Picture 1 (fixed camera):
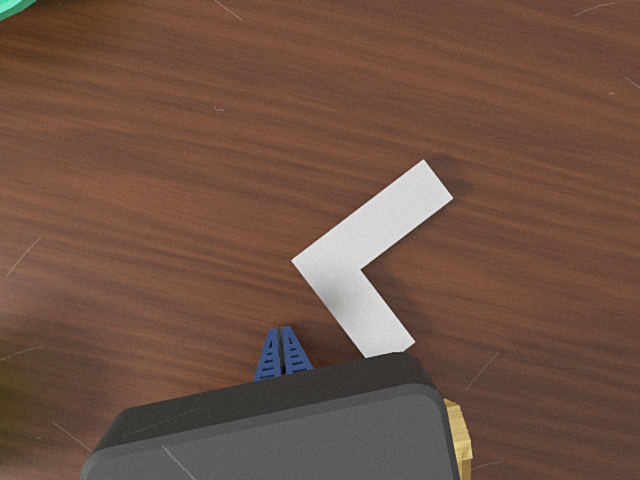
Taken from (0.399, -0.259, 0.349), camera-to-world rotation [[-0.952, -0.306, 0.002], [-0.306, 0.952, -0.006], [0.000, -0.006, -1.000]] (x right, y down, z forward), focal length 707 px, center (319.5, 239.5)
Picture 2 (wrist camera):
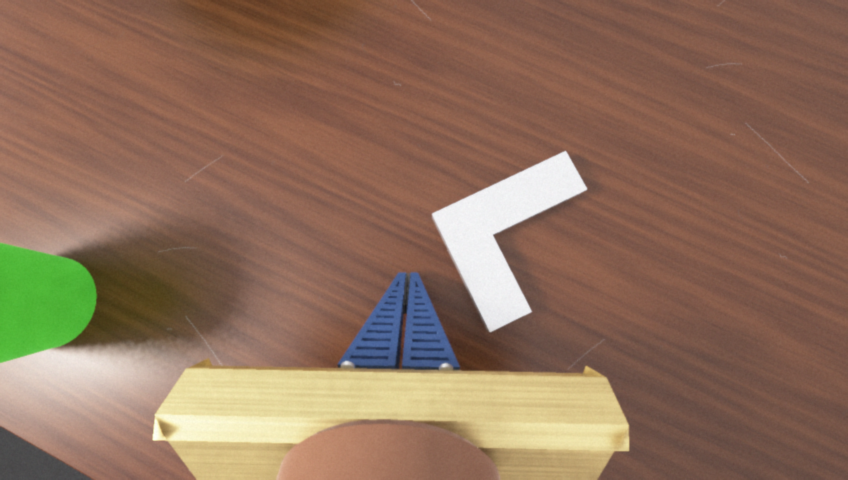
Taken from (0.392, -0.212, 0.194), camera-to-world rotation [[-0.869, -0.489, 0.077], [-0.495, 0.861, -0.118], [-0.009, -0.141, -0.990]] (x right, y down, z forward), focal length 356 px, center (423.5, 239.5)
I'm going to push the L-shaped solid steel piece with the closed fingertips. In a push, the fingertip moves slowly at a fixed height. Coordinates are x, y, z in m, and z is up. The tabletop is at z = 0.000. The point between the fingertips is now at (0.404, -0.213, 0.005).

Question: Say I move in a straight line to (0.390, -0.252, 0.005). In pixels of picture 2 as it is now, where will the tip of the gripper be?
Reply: (467, 227)

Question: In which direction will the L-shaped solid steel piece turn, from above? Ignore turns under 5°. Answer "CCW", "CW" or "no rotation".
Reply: CW
